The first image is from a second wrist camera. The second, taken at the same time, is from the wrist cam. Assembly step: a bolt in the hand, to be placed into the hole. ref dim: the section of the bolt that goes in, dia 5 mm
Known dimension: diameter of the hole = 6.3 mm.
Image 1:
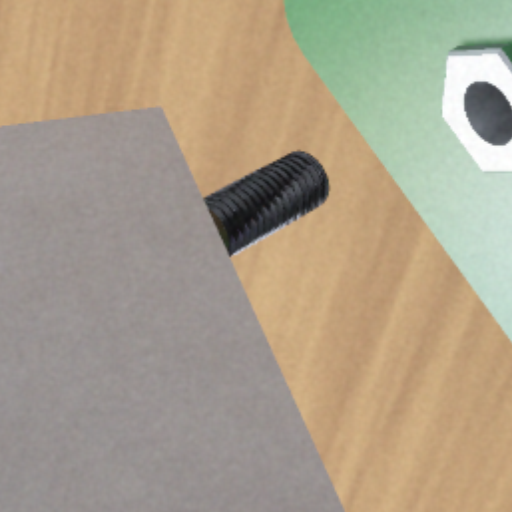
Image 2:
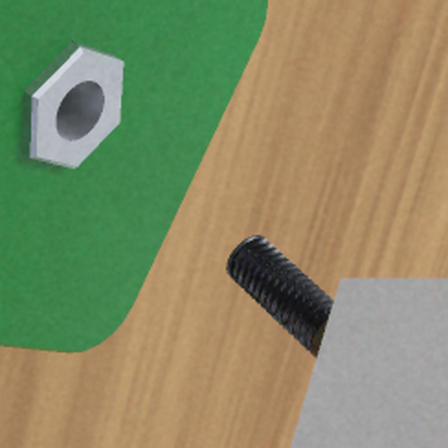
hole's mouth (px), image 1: (489, 113)
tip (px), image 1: (306, 178)
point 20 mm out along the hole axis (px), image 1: (325, 203)
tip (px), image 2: (245, 255)
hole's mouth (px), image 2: (80, 111)
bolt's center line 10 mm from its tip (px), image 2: (315, 320)
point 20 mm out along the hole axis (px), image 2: (230, 203)
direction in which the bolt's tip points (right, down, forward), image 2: [-0.66, -0.62, 0.42]
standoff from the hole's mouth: 23 mm
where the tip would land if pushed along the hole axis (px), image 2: (75, 149)
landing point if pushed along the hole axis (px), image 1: (497, 76)

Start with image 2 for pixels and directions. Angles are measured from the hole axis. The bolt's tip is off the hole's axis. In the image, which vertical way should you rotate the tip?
Down

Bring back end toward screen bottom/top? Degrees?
Toward screen top, 9°

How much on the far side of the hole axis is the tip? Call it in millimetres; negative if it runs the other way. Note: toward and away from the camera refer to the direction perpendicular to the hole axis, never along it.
2

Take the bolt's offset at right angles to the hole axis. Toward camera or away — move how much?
2 mm toward the camera.
